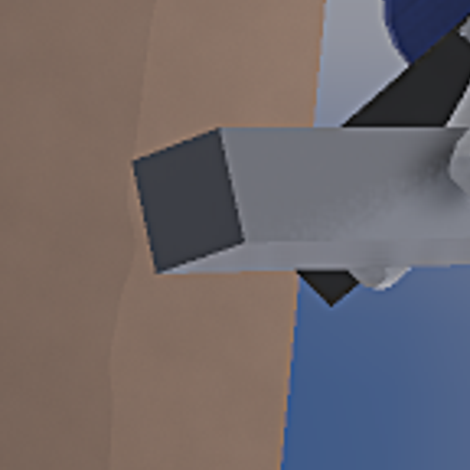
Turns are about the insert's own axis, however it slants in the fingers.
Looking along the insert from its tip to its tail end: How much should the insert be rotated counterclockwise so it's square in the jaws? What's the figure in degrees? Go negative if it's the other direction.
+16.6

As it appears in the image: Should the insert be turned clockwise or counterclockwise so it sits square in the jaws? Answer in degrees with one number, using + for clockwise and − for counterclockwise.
-16.6

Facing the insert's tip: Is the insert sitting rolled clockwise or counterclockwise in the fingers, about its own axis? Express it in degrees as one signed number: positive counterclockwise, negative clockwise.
-16.6
